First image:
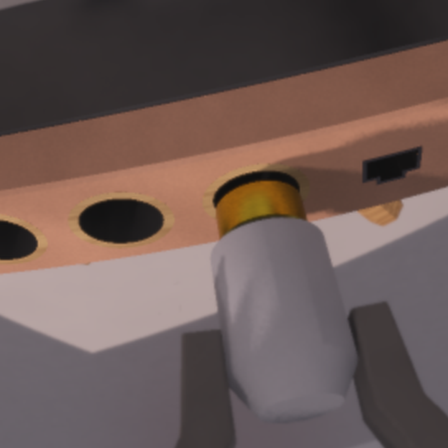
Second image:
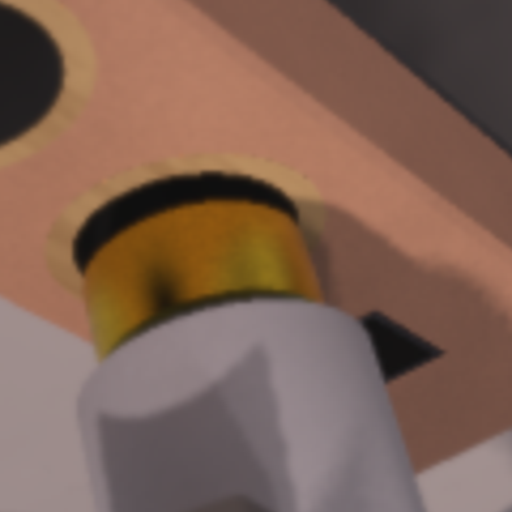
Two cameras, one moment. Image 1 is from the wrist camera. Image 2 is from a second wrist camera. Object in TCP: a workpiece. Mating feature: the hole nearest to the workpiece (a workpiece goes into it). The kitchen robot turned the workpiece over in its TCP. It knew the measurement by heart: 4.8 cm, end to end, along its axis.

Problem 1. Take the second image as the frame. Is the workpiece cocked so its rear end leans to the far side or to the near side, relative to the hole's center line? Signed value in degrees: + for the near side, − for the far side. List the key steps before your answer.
Tip at (187, 245)
20 mm back along its center line: (242, 450)
If it were straight, that would be at (227, 456)
The difference has a component of 2.1 px to the near side
At about 5.56 px/mm, that's 2.1 / 5.56 = 0.4 mm
Its rear end leans asin(0.4 / 20) = 1° that way, so its tip points to the far side
Answer: 1

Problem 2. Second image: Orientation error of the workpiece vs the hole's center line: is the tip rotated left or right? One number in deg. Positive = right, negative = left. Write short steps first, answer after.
Tip at (187, 245)
20 mm back along its center line: (242, 450)
If it were straight, that would be at (227, 456)
The difference has a component of 16.0 px right
At about 13.19 px/mm, that's 16.0 / 13.19 = 1.2 mm
Its rear end leans asin(1.2 / 20) = 3° that way, so its tip points left
Answer: -3
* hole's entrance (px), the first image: (256, 196)
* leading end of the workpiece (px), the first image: (256, 198)
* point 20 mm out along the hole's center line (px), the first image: (272, 277)
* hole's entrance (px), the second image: (186, 239)
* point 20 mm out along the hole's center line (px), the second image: (225, 449)
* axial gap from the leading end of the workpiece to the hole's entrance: 0.6 mm
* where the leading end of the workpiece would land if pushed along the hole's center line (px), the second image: (186, 239)
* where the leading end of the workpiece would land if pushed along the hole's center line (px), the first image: (256, 196)
